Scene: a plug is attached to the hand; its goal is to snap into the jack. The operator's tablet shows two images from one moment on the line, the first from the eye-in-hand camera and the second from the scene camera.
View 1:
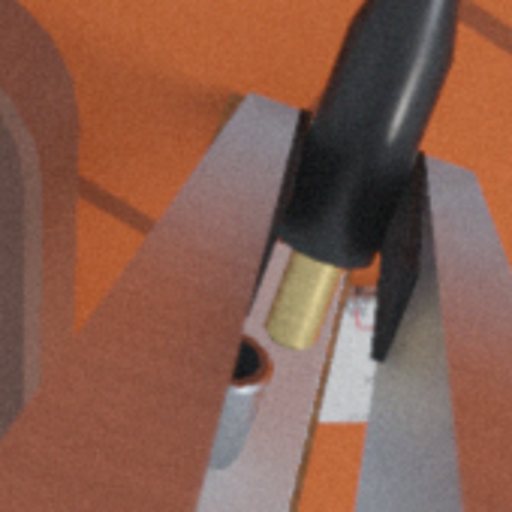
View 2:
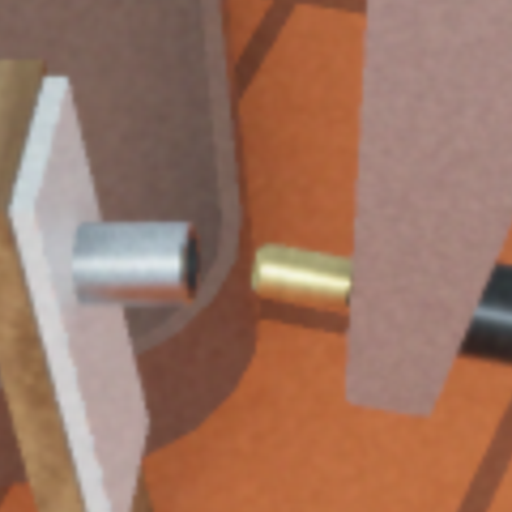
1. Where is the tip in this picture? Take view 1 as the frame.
(287, 339)
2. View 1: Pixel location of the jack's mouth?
(232, 357)
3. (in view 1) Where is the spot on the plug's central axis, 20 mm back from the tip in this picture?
(356, 159)
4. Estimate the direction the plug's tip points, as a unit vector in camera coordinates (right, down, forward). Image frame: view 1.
[-0.35, 0.90, 0.24]
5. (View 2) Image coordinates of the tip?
(254, 266)
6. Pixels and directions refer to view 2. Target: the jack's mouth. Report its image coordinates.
(191, 263)
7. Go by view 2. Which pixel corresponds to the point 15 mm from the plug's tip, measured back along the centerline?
(393, 292)
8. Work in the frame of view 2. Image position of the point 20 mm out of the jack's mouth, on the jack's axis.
(375, 261)
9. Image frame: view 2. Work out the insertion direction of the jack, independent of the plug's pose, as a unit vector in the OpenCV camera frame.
[-1.00, 0.01, 0.09]
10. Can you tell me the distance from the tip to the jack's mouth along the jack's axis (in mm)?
8 mm
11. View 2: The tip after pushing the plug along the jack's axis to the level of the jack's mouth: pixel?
(180, 267)
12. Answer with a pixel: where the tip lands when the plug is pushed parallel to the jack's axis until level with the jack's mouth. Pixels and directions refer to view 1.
(264, 395)
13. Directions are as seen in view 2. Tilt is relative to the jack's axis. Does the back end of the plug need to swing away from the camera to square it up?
No
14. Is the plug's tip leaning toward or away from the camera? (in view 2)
It's leaning toward the camera.
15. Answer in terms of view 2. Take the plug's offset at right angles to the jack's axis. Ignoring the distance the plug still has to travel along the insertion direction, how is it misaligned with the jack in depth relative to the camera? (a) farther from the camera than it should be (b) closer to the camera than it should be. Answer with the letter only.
b
